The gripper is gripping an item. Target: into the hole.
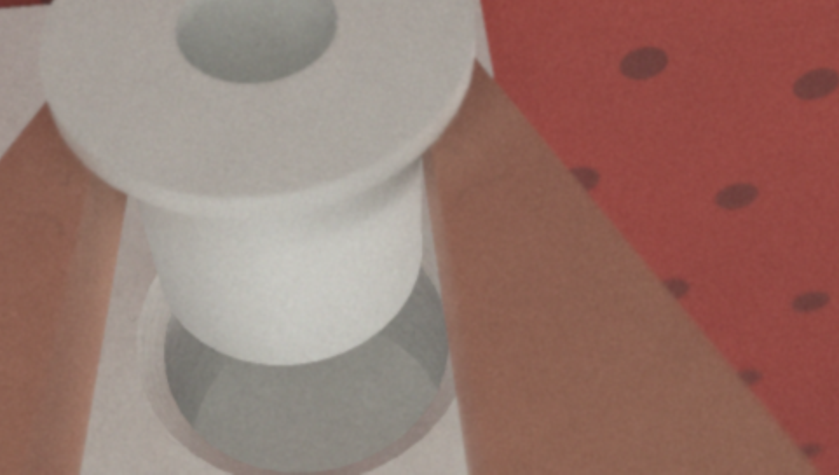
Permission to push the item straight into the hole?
Yes. It's lined up and straight, so guide it straight in.
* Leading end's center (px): [289, 246]
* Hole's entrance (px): [304, 324]
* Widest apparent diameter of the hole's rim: 289 px
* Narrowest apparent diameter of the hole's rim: 250 px
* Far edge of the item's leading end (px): [274, 146]
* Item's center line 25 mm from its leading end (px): [256, 23]
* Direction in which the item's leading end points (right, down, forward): [0.06, 0.68, 0.73]
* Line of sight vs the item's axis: 35.3°
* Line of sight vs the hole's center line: 32.0°
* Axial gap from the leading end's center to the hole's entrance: 10 mm
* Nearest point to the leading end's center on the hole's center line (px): [293, 255]
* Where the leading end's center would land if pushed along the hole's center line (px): [299, 316]
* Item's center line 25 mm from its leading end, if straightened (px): [256, 23]
